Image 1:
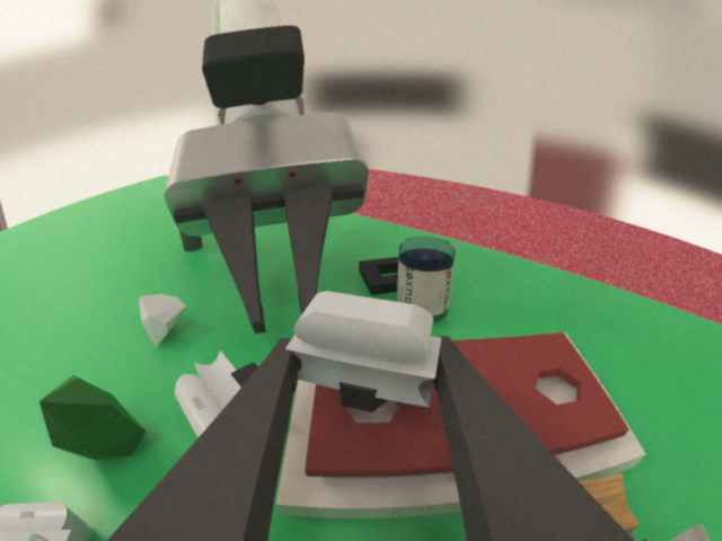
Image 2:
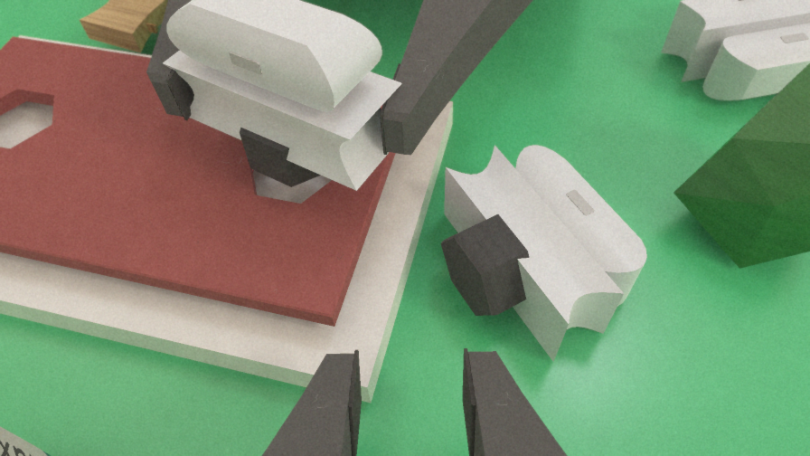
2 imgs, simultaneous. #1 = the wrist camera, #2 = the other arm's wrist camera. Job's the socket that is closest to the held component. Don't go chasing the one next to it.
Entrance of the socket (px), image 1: [371, 401]
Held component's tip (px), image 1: [364, 389]
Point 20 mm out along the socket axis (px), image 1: [372, 364]
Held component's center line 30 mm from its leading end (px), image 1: [364, 330]
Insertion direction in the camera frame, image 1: [0.02, 0.89, 0.45]
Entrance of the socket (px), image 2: [292, 167]
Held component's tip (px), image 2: [297, 153]
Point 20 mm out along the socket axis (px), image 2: [276, 109]
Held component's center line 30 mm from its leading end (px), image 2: [273, 48]
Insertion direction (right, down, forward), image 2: [0.03, 0.58, 0.82]
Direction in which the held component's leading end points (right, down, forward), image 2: [0.02, 0.62, 0.78]
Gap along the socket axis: 6.6 mm
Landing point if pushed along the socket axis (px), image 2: [301, 170]
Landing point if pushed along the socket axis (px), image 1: [365, 401]
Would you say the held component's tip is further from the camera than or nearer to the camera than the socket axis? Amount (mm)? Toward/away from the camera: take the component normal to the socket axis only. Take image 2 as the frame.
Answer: Nearer, 1.8 mm
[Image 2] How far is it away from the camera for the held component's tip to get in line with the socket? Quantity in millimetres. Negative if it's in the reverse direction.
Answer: 1.8
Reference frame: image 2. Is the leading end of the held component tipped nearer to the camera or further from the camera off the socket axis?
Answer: Nearer
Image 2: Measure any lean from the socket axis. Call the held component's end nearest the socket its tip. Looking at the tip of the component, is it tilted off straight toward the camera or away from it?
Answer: Toward
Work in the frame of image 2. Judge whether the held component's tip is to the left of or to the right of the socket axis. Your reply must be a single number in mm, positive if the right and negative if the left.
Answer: 2.0
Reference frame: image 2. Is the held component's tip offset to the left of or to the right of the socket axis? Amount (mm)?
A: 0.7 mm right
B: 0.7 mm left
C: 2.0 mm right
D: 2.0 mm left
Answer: C
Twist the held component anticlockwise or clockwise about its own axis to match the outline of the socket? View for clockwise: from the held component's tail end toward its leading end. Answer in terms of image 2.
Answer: Anticlockwise
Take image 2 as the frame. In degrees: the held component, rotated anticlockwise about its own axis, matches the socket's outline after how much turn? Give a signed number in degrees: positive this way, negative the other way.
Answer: 16
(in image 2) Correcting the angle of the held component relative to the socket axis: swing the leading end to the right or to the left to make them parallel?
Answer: Right
